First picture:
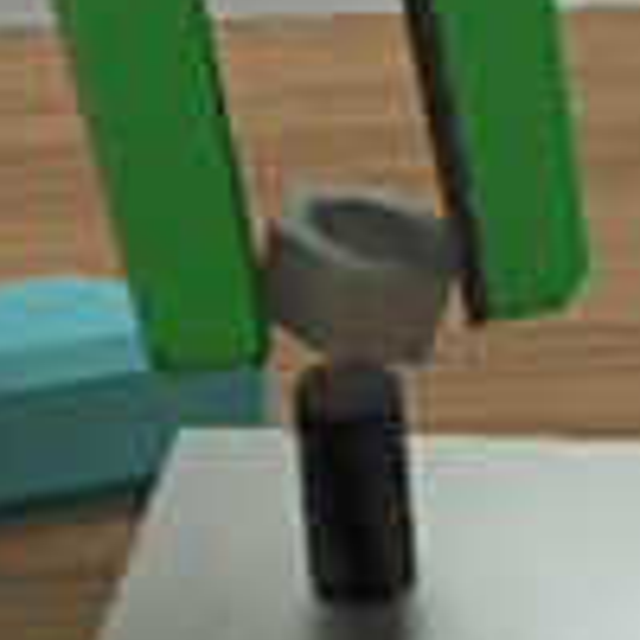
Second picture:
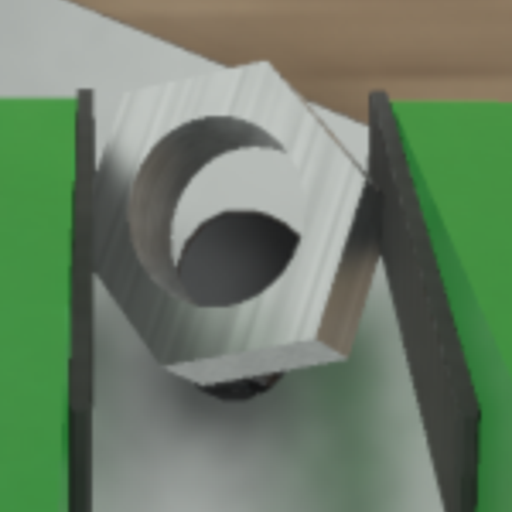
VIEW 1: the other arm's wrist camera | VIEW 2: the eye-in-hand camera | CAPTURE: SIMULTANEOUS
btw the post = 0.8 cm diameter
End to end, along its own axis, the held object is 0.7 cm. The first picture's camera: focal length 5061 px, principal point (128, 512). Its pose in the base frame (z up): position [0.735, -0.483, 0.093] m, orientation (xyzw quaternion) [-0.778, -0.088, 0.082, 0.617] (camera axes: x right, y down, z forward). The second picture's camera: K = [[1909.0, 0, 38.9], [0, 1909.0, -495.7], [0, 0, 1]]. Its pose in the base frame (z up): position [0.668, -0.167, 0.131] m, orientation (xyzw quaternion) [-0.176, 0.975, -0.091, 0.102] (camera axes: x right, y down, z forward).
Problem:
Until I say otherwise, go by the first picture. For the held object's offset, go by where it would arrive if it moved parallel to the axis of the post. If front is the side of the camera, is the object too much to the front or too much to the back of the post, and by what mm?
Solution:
Too much to the front, 1.2 mm.
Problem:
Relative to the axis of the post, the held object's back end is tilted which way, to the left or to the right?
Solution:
Right
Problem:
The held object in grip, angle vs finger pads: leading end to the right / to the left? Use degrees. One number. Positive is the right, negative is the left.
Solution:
-19
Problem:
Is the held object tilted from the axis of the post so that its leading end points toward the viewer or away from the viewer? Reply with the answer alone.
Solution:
Toward
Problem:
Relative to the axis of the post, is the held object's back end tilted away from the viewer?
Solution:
Yes
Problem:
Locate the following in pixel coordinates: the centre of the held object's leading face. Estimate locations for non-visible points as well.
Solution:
(344, 315)
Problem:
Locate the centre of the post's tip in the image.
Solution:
(346, 385)
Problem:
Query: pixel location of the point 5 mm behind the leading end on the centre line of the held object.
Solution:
(363, 251)
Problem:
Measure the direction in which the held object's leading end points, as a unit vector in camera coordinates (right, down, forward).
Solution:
[-0.23, 0.84, 0.48]
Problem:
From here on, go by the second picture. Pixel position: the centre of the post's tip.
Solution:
(248, 284)
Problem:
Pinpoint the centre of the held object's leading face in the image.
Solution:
(254, 236)
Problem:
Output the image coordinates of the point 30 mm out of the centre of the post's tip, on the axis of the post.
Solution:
(296, 153)
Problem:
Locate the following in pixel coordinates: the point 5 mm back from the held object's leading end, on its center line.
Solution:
(226, 216)
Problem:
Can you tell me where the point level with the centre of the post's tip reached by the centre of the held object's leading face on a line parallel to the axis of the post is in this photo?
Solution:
(246, 259)
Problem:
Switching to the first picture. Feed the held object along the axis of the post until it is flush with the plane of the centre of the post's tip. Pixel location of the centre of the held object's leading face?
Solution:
(351, 394)
